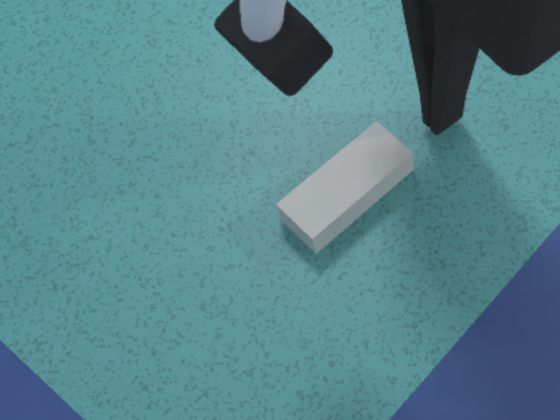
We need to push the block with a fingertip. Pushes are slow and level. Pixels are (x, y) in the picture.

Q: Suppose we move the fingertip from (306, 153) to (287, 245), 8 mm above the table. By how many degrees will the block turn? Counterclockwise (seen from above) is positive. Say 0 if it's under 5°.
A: 25
